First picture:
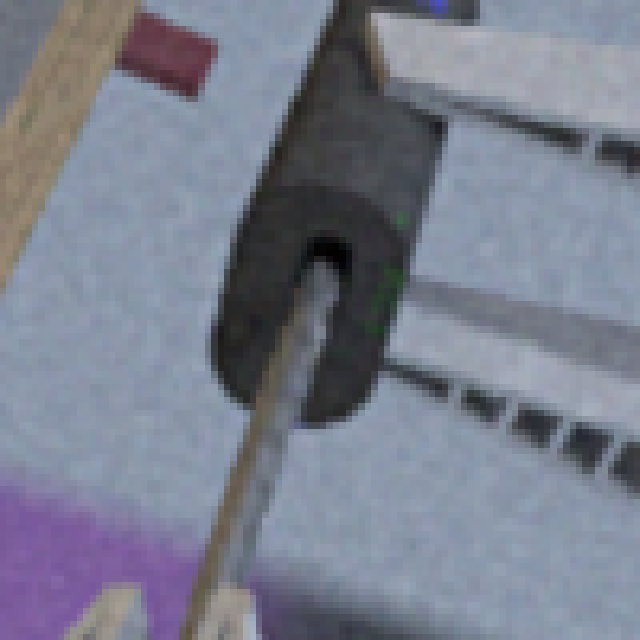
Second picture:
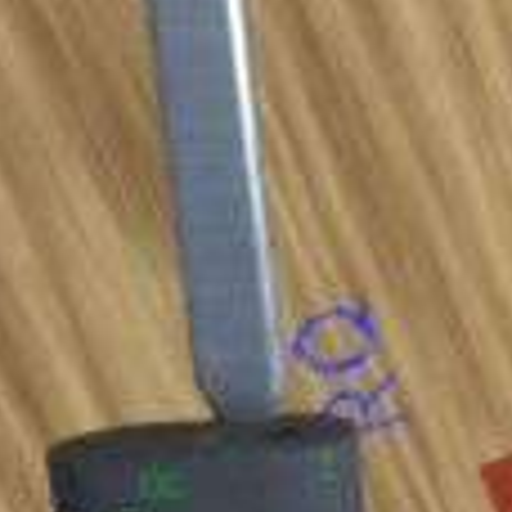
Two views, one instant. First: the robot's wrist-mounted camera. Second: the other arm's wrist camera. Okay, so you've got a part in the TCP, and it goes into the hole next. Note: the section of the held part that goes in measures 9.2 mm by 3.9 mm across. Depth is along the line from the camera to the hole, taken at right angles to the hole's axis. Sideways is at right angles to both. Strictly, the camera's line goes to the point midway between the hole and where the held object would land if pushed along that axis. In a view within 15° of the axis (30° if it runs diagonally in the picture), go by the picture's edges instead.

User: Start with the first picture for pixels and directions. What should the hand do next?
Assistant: It's lined up and straight, so slide it straight in.
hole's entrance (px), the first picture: (321, 277)
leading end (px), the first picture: (319, 286)
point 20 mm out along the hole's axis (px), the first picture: (286, 381)
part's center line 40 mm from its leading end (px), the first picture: (241, 517)
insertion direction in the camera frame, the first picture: [-0.02, -0.57, 0.82]
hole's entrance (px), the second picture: (248, 435)
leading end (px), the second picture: (246, 419)
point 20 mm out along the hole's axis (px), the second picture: (224, 237)
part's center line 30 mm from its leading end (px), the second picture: (208, 113)
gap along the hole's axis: 1.7 mm
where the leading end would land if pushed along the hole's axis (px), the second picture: (248, 435)
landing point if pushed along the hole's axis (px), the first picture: (322, 277)

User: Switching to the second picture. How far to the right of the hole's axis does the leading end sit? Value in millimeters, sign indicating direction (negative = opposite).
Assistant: -0.1
